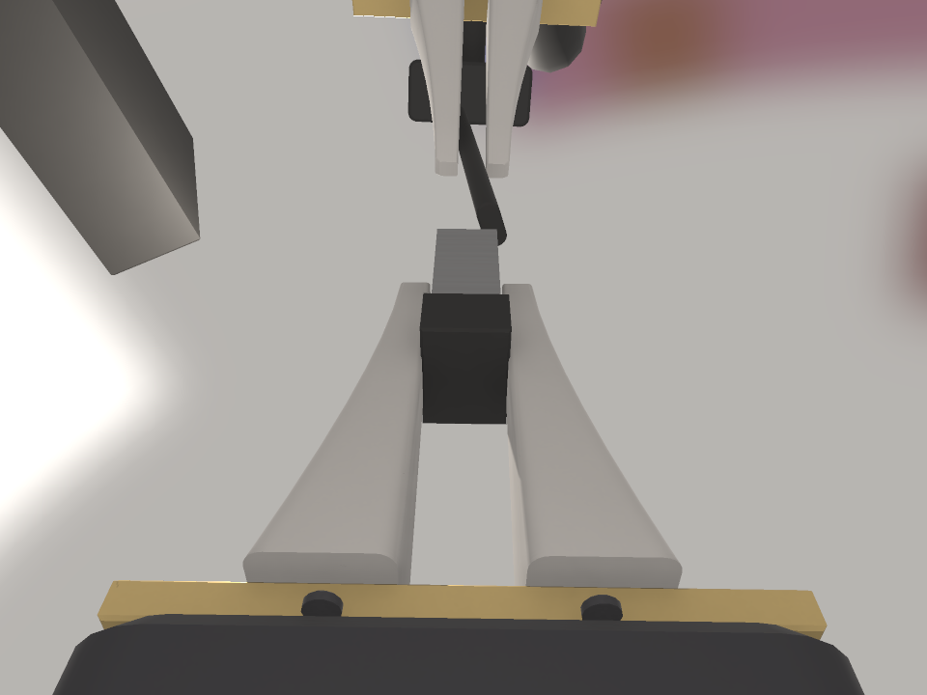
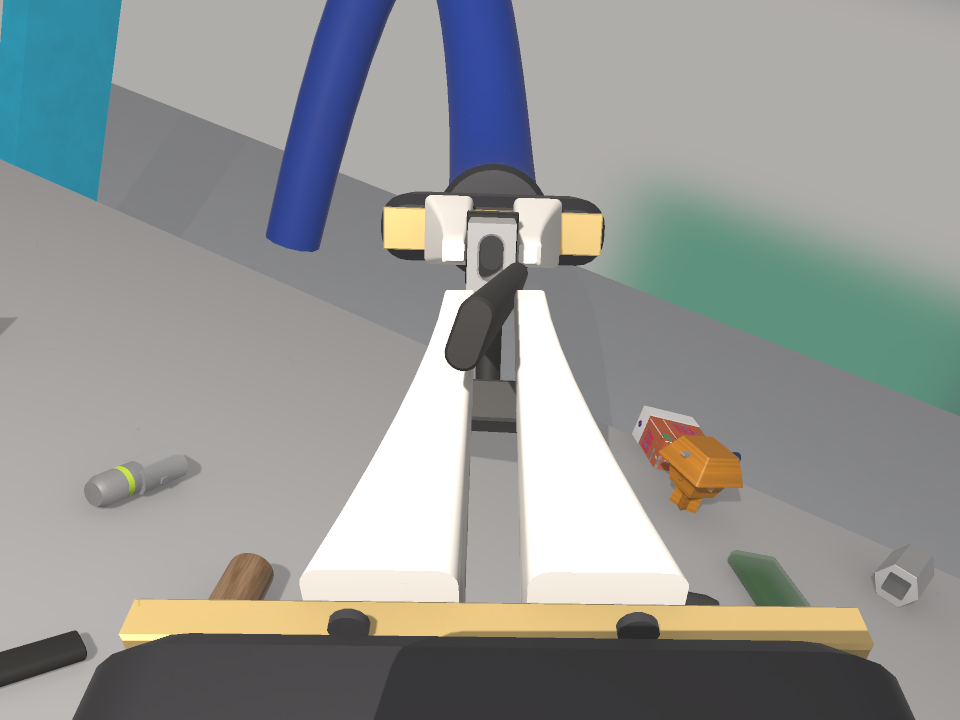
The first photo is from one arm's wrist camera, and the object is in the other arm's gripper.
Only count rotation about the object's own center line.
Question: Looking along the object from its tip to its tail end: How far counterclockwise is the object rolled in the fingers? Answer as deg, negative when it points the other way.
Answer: 20
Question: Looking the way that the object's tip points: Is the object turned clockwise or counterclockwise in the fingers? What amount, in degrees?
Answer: clockwise, 20°
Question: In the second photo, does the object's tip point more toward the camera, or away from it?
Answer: away
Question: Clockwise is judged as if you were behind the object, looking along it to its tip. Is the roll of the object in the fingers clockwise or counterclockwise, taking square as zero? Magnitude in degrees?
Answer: clockwise, 20°
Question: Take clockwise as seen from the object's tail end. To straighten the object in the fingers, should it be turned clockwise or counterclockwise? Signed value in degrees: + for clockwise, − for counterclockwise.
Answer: -20
